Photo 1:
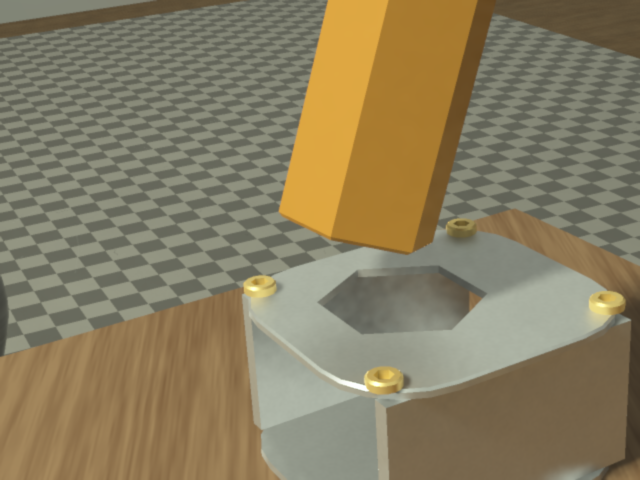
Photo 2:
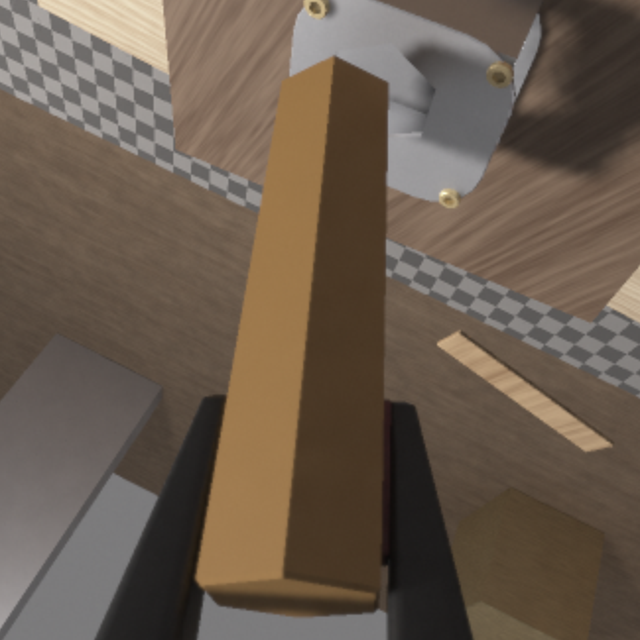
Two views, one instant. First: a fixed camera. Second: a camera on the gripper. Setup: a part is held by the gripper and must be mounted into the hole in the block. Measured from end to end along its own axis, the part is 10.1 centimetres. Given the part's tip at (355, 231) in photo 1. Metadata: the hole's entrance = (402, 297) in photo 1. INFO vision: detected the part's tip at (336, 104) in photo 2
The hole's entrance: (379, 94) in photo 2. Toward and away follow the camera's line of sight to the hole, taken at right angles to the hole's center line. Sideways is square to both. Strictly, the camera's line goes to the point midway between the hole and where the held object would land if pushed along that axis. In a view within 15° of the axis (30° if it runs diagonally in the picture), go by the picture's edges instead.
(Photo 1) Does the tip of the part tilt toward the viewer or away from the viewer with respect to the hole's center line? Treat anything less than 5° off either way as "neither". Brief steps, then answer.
If it were straight, the part would be seen about 67° from end-on
It's seen about 79° from end-on
Its tail end leans 79 - 67 = 12° away from the viewer, so its tip points toward the viewer
Answer: toward

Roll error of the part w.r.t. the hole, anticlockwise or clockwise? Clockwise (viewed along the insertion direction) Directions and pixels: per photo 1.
anticlockwise

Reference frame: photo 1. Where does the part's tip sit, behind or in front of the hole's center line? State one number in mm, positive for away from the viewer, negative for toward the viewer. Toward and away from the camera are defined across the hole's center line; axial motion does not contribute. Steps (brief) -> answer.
Photo 1: tip at (355, 231), hole at (402, 297)
Photo 2: tip at (336, 104), hole at (379, 94)
Let g be the gap along the axis, d the offset away from photo 1's camera, and s the offset to the right in photo 1
s ≈ -7.2 mm
In photo 1 it looks 11.2 mm out along the axis: 0.9 g + 0.44 d + 0.01 s = 11.2
In photo 2 it looks 6.9 mm out along the axis: 0.65 g - 0.73 d + 0.21 s = 6.9
Solving: g = 12.7 mm, d = -0.3 mm
Answer: -0.3
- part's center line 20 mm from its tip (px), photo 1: (385, 112)
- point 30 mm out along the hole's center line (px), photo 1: (395, 127)
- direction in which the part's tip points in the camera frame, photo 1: [-0.23, 0.95, 0.21]
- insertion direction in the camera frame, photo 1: [0.06, 0.92, 0.39]
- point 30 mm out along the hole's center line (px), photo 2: (329, 174)
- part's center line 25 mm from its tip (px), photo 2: (329, 184)
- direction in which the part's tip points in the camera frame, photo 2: [0.05, -0.79, 0.61]
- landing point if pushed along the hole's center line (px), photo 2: (357, 73)
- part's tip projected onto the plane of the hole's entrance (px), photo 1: (359, 300)

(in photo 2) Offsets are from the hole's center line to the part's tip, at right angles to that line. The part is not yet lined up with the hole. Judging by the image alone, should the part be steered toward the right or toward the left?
Toward the right

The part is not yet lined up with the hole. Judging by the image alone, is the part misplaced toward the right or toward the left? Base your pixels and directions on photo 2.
Toward the left
